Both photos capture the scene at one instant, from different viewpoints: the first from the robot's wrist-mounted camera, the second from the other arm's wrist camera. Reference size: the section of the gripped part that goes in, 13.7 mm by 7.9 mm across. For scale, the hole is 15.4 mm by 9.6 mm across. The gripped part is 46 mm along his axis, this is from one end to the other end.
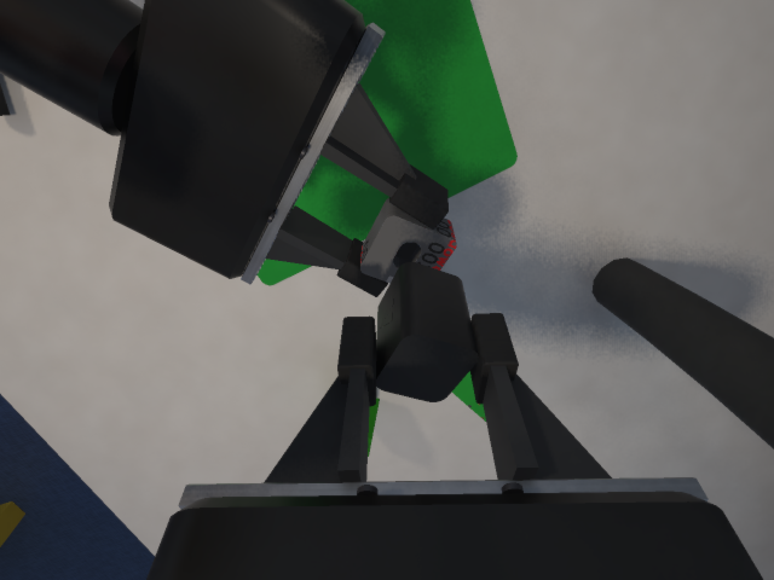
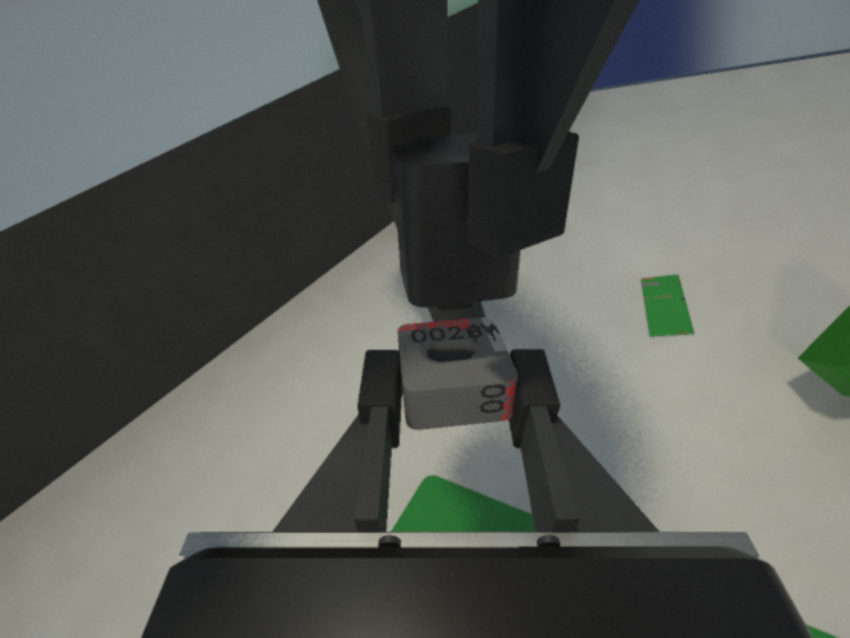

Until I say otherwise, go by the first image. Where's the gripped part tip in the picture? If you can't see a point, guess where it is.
[417, 284]
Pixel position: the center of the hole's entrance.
[407, 256]
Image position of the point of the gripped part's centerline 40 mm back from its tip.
[424, 358]
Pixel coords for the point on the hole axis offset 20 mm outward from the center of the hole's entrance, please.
[409, 285]
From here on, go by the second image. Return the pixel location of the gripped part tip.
[455, 302]
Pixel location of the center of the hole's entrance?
[451, 350]
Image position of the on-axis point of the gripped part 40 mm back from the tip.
[456, 170]
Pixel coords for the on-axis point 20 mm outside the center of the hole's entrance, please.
[452, 296]
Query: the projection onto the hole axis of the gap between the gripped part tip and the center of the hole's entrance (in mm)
14.2 mm
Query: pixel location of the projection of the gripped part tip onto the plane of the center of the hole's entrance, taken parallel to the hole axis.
[455, 339]
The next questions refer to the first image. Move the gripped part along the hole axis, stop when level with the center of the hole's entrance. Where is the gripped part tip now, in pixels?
[416, 263]
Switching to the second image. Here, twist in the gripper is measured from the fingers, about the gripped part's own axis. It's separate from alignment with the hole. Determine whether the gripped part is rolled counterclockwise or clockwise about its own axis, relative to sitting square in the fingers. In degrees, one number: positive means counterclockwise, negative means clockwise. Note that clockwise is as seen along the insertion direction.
-24
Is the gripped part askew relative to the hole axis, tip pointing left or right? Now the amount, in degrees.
right, 1°
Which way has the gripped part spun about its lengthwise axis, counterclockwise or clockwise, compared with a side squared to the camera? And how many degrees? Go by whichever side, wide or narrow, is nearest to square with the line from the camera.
counterclockwise, 13°
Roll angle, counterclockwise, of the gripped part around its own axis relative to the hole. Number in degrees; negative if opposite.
3
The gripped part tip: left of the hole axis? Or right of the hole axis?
right
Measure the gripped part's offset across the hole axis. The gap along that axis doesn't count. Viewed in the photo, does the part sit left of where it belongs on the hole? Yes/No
No
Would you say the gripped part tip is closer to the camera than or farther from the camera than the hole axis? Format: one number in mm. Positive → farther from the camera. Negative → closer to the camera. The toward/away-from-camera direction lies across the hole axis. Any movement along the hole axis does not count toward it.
5.9
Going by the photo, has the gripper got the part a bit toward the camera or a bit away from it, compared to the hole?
A bit away from the camera, 5.9 mm.
